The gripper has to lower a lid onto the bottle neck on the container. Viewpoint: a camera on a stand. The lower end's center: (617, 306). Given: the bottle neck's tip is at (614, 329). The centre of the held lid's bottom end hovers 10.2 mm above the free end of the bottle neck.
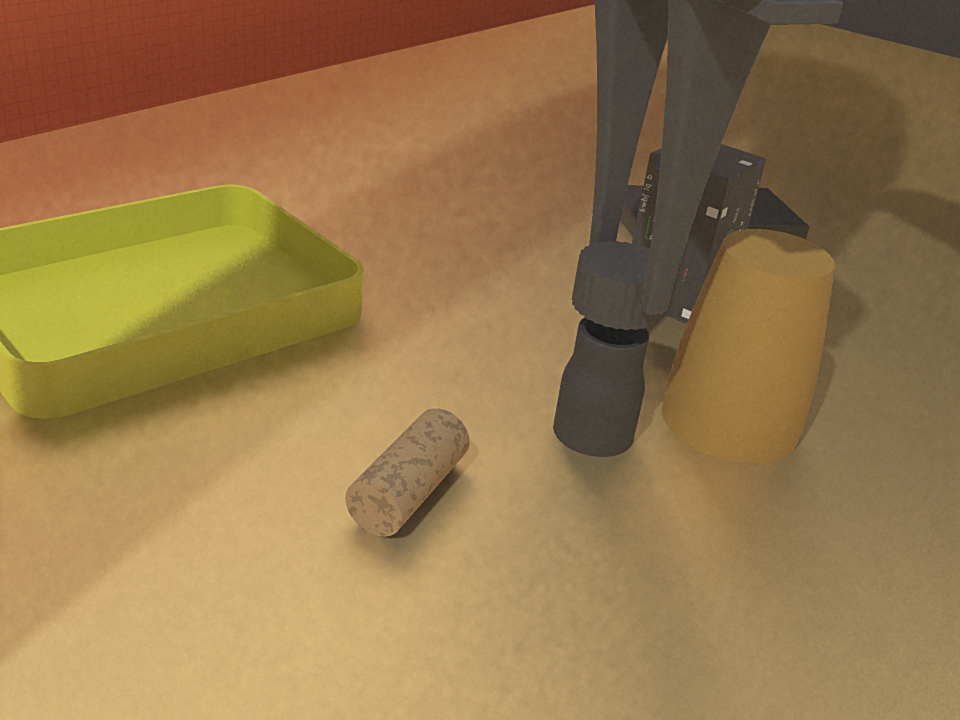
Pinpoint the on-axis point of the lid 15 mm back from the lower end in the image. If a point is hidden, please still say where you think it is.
(624, 271)
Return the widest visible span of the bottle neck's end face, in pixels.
69 px
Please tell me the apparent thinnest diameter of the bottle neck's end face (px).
33 px
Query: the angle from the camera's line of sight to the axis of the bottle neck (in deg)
61°
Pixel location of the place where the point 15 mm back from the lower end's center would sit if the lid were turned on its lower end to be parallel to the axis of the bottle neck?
(624, 271)
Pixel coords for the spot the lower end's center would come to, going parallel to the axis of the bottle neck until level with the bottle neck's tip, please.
(612, 329)
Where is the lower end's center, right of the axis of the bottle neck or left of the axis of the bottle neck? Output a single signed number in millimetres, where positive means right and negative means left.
-0.7
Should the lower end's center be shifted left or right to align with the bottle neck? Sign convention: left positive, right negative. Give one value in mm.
-0.7
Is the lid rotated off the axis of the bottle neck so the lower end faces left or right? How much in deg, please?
0°
